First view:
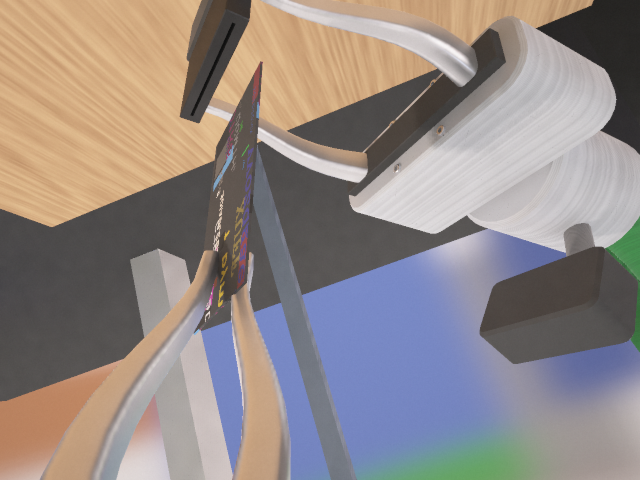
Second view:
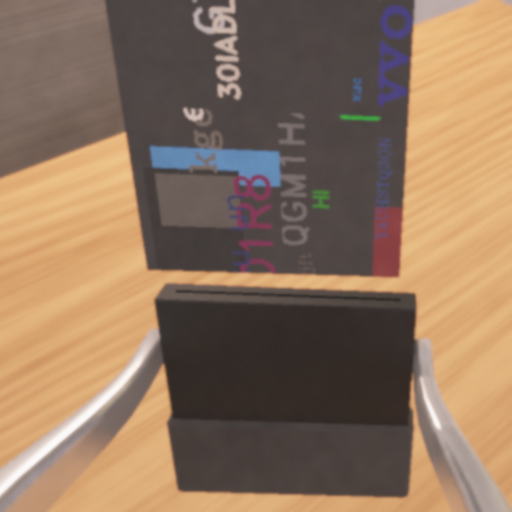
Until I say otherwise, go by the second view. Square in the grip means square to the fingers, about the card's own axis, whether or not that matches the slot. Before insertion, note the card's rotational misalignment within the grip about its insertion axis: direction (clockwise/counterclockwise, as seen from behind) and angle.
Clockwise, 23.8°
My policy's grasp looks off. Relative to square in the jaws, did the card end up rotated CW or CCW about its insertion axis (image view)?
CW
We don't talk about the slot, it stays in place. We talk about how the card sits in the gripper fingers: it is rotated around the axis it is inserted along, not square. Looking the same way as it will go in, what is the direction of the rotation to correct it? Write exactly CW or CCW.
CCW
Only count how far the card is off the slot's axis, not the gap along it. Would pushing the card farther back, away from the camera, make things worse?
No
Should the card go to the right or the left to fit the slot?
It should go to the right.
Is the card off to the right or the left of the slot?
It's off to the left.
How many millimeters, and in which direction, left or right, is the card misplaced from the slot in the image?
2.9 mm, left
